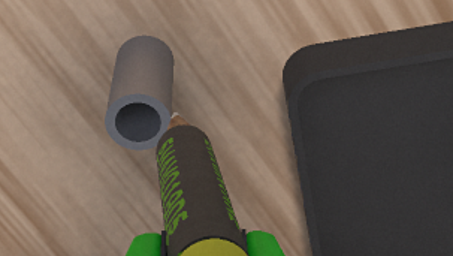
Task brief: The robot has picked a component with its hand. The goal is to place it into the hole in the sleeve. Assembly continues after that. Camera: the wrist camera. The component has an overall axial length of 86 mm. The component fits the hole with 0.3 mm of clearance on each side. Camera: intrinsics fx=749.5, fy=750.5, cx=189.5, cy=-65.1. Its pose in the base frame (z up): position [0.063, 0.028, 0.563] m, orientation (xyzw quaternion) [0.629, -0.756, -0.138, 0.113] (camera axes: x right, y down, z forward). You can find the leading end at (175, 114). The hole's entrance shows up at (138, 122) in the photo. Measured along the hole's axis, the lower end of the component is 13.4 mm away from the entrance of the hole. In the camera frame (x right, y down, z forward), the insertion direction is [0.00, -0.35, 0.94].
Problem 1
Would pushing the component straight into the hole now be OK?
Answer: No. Swing the component's rear end 4° left and 18° to the far side, pivoting on its leading end. Shift the component 9.3 mm left and 12.3 mm to the far side. Then slide it straight in.
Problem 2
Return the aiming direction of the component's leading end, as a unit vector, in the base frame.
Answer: [-0.28, 0.14, -0.95]
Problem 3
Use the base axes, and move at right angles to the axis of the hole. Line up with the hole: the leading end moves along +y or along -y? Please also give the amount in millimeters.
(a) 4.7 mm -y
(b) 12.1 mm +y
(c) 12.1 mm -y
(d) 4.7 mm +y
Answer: b
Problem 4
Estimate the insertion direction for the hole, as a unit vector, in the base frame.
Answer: [0.00, 0.00, -1.00]
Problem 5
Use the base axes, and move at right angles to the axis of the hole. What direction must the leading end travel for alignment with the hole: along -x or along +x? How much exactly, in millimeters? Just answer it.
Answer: -x, 9.4 mm
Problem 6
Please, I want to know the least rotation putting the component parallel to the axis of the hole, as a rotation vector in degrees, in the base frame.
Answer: [-8, -16, 0]
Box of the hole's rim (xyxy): [114, 102, 161, 141]
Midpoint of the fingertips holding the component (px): (203, 241)
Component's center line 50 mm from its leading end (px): (194, 197)
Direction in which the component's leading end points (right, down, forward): [-0.08, -0.05, 0.99]
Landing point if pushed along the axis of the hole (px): (176, 84)
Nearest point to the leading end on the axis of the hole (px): (134, 154)
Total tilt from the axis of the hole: 18°
